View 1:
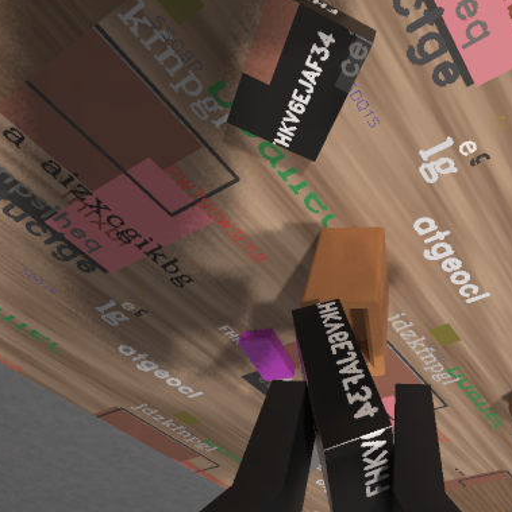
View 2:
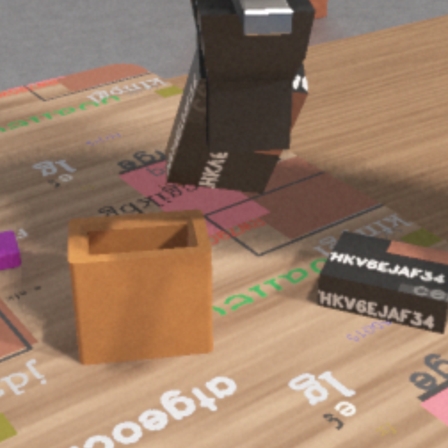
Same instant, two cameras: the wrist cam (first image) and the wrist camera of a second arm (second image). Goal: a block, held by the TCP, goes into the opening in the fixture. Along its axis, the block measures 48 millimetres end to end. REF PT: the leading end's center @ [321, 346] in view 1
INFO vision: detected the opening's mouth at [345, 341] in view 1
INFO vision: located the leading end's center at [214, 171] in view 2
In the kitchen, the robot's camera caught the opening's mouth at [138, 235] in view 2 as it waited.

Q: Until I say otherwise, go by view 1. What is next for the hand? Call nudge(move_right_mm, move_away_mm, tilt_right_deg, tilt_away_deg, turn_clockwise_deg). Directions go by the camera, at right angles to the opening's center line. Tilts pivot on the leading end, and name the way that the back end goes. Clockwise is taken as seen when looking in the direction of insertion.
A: nudge(8.2, 25.1, -19, 17, -2)
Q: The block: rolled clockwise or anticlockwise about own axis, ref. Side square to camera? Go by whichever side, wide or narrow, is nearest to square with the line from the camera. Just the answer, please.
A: clockwise
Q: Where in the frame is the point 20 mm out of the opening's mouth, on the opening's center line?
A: [338, 389]
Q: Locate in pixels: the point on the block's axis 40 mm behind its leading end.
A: [354, 458]
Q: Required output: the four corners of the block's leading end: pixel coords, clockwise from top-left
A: [291, 310], [338, 298], [347, 378], [304, 391]
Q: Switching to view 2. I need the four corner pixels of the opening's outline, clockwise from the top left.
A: [86, 226], [186, 218], [191, 243], [87, 252]
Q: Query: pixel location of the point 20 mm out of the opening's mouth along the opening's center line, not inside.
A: [135, 183]
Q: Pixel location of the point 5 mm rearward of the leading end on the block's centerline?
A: [217, 162]
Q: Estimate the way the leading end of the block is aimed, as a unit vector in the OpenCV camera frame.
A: [-0.26, 0.60, 0.76]
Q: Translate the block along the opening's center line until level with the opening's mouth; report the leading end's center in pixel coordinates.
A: [214, 225]
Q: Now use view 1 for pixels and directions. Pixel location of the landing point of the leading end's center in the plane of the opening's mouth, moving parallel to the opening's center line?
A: [331, 295]
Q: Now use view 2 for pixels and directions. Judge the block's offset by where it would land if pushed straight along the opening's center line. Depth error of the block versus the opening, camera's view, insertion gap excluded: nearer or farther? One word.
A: farther
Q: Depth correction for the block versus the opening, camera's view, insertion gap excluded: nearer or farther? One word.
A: nearer
